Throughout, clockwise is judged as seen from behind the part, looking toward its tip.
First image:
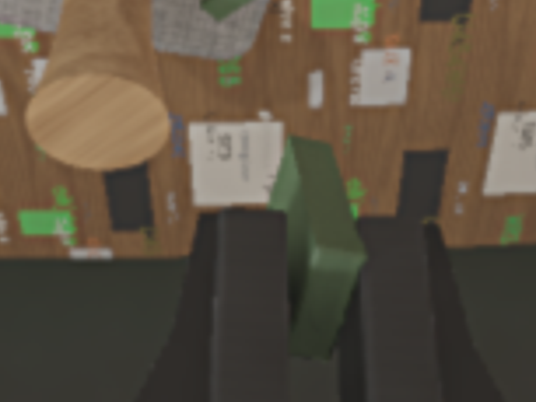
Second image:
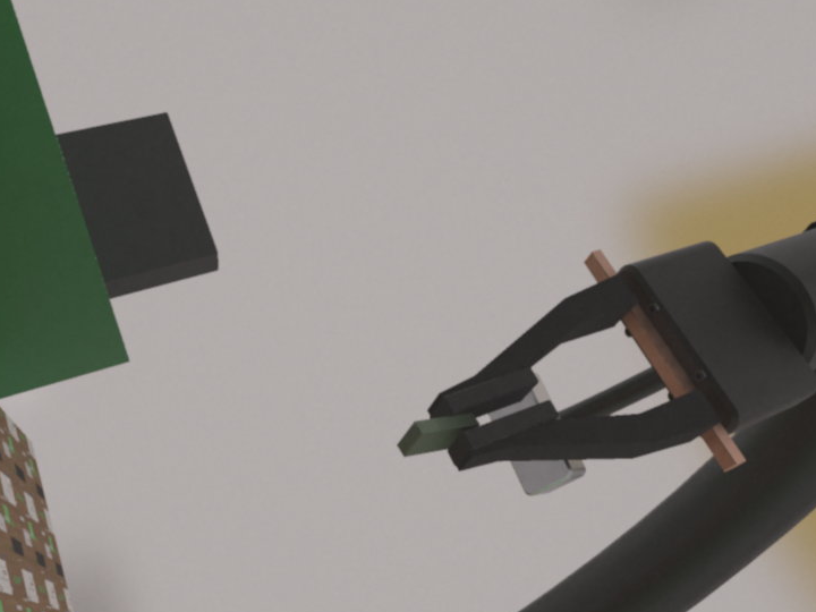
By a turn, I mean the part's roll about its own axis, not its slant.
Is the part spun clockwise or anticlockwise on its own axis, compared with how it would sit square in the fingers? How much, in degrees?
10° clockwise
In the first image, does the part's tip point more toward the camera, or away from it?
Away
